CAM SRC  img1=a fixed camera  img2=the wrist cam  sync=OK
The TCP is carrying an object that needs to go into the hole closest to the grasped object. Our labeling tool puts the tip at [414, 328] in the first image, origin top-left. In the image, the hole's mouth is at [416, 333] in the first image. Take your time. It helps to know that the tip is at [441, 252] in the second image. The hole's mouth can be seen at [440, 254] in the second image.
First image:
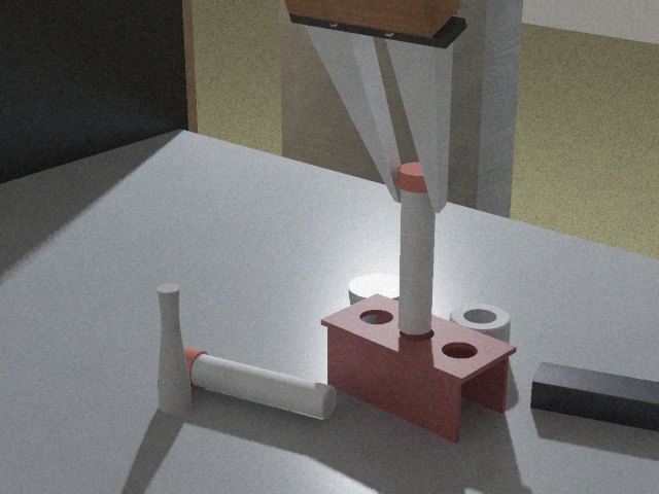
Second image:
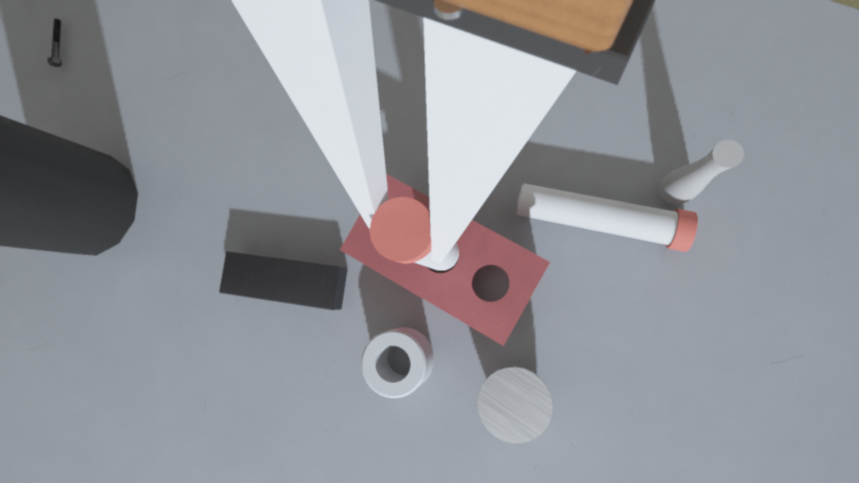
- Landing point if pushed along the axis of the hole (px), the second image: [442, 253]
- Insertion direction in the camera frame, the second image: [0.17, 0.11, 0.98]
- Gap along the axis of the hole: 3 mm
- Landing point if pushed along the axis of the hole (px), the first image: [414, 333]
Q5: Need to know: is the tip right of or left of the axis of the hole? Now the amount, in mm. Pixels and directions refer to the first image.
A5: 1 mm left
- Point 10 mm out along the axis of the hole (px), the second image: [437, 253]
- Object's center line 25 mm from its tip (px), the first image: [415, 289]
